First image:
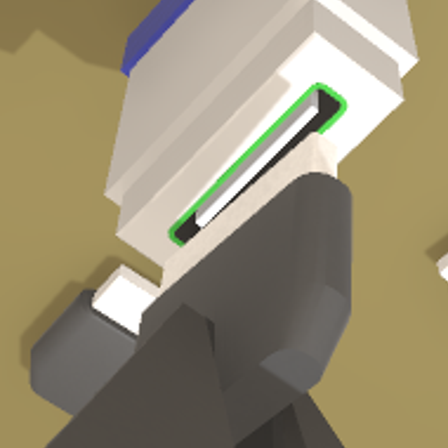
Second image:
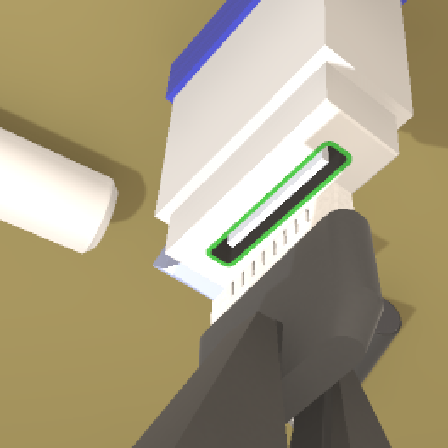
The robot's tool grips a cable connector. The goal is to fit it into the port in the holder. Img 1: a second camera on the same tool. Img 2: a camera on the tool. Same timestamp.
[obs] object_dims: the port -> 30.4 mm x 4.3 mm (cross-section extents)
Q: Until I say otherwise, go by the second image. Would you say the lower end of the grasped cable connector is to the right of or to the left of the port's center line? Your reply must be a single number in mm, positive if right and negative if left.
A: 1
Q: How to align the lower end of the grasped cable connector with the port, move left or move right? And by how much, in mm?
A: Left, 1 mm
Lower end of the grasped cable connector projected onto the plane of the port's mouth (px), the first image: [249, 165]
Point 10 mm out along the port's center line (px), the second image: [273, 250]
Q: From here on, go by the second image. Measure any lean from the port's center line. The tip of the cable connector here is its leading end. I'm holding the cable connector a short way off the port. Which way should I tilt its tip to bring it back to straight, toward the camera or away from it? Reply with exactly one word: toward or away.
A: toward
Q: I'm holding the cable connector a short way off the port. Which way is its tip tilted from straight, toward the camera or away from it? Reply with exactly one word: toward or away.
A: away
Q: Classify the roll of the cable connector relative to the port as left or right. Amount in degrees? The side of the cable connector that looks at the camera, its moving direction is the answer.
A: 0°
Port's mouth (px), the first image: [255, 171]
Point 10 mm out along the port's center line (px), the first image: [254, 216]
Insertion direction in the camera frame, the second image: [0.02, -0.77, 0.64]
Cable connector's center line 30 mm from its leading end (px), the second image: [285, 385]
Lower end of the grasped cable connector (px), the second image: [278, 250]
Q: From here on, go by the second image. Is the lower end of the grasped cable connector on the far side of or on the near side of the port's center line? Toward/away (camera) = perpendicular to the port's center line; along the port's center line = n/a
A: Far side
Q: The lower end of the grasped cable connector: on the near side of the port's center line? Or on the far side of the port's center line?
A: Far side
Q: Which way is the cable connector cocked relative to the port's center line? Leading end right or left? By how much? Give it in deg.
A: Left, 3°
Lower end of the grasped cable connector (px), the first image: [248, 206]
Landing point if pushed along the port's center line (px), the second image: [280, 212]
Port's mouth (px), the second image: [275, 208]
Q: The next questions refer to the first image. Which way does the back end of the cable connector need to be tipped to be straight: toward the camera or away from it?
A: The back end needs to be tipped toward the camera.
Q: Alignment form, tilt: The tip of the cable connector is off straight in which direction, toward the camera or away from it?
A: The tip is off straight by 7° toward the camera.
